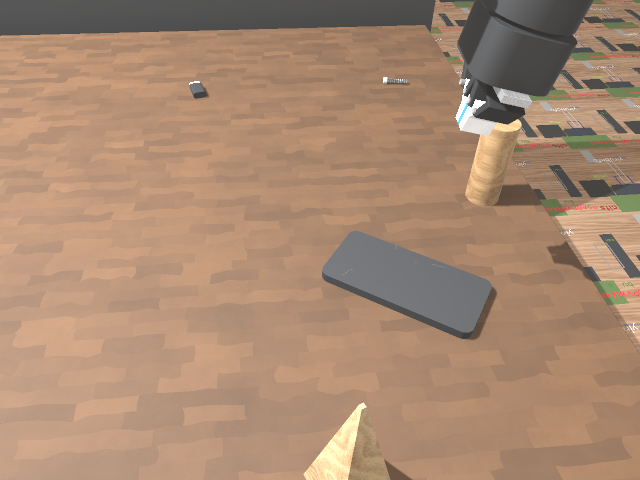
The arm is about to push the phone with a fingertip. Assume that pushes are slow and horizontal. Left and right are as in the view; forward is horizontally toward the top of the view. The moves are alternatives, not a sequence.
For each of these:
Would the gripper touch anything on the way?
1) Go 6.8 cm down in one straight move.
No
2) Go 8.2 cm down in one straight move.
No
